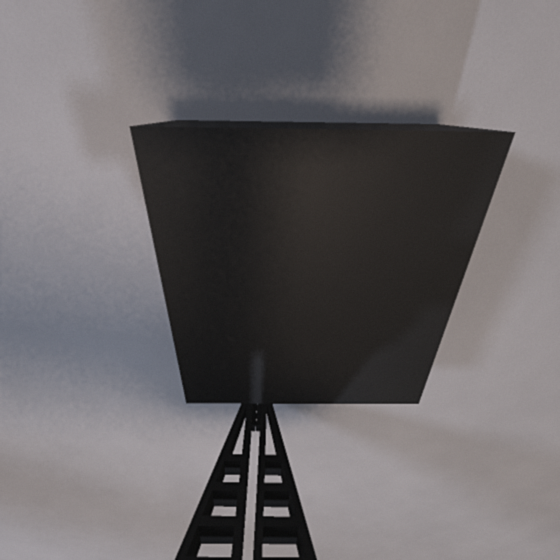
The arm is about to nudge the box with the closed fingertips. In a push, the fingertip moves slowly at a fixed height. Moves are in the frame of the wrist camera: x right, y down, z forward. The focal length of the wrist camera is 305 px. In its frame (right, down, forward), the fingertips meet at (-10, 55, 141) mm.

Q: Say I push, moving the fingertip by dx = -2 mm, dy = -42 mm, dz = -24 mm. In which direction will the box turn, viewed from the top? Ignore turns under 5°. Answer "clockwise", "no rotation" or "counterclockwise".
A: clockwise

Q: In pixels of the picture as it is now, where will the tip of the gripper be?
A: (248, 315)

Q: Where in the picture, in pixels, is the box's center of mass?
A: (305, 270)
